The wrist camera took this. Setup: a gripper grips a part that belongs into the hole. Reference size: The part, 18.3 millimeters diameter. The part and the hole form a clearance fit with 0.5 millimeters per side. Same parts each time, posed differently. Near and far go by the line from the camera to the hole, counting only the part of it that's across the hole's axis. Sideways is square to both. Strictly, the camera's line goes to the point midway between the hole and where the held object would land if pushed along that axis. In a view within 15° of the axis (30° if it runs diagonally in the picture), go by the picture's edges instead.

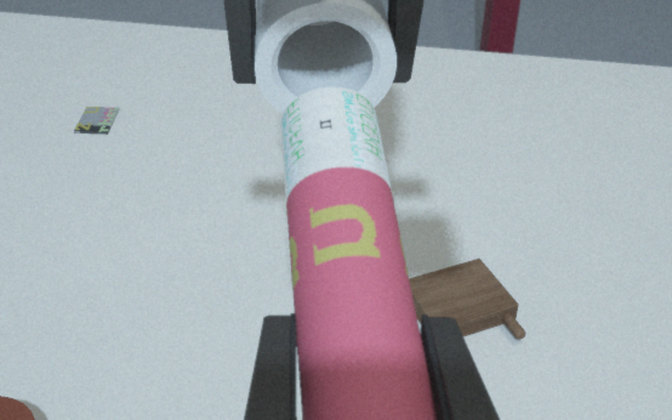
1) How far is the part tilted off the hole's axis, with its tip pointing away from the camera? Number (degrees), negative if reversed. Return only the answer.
-11
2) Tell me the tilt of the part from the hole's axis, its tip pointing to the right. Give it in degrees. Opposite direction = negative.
-1
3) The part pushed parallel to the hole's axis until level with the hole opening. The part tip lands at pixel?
[324, 86]

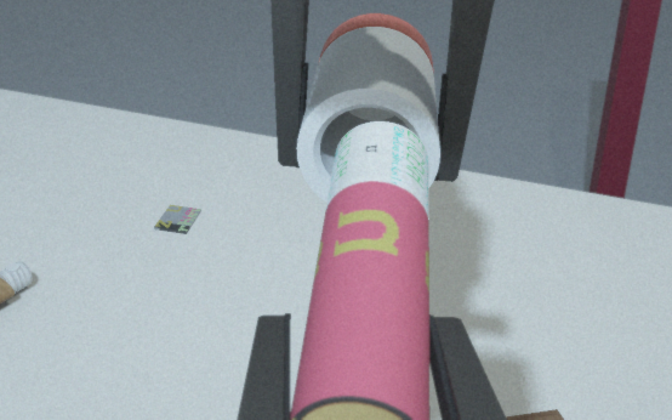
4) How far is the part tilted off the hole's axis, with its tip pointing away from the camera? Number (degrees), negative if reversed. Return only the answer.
-6
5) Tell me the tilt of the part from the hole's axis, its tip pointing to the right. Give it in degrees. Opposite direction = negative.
1
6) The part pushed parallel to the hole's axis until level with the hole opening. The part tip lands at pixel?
[381, 155]

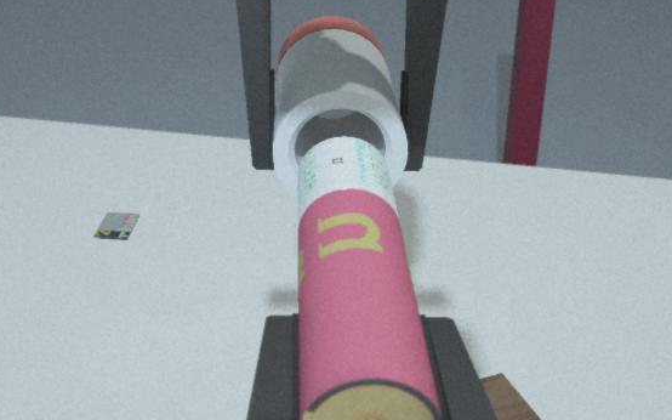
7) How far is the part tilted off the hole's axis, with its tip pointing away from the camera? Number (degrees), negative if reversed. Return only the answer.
0
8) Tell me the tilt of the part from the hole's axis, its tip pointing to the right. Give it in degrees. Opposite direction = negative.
0
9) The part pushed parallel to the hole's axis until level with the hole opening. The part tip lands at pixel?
[340, 152]

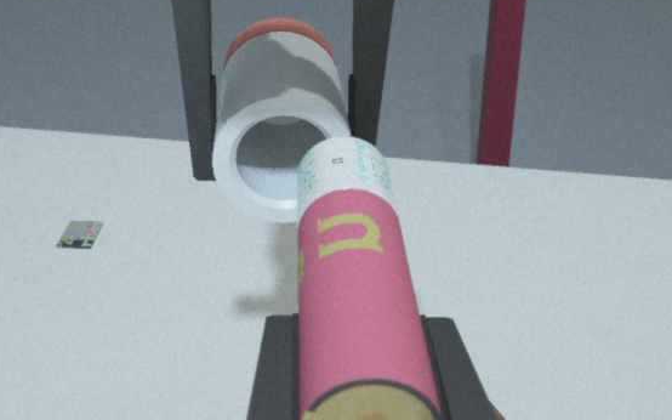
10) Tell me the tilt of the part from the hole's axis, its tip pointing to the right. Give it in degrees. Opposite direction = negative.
2
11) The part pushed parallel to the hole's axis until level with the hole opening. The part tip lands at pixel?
[342, 172]

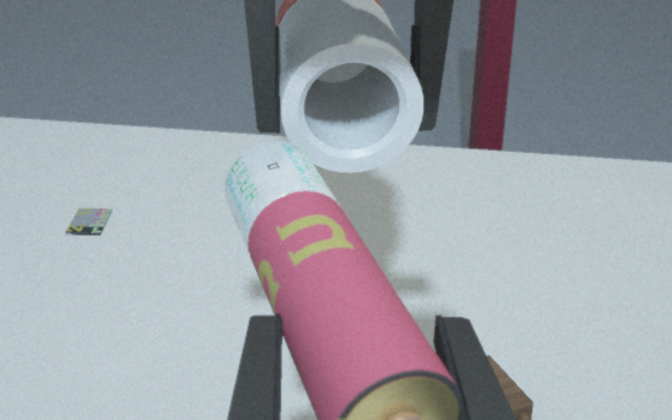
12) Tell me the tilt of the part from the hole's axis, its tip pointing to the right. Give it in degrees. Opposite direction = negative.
-13
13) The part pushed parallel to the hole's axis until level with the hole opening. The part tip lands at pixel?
[268, 167]

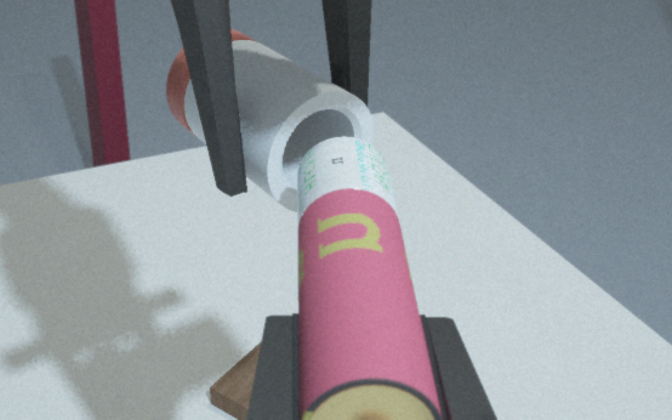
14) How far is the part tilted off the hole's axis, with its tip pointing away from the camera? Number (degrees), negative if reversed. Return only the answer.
27
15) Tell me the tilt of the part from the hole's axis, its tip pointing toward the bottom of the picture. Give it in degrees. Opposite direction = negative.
-22
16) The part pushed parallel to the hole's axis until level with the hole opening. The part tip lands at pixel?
[304, 150]

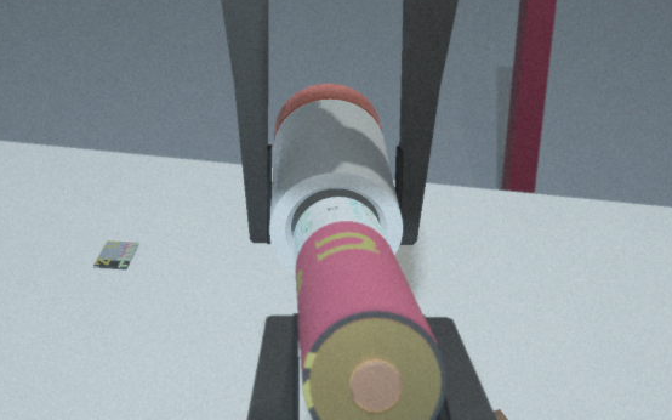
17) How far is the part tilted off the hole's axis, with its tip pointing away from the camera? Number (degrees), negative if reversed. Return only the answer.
18
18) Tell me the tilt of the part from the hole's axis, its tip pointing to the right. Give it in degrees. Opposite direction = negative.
-3
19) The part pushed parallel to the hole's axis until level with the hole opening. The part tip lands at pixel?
[336, 219]

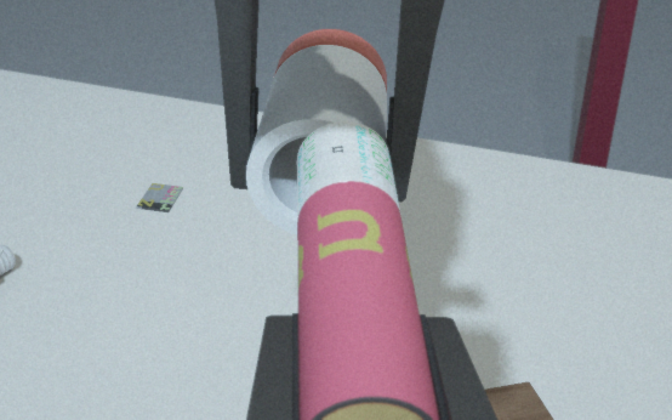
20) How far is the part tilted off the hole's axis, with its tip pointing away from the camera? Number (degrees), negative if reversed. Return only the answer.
-2
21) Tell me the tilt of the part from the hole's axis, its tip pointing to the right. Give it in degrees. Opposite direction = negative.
-7
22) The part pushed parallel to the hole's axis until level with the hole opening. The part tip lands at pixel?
[343, 155]
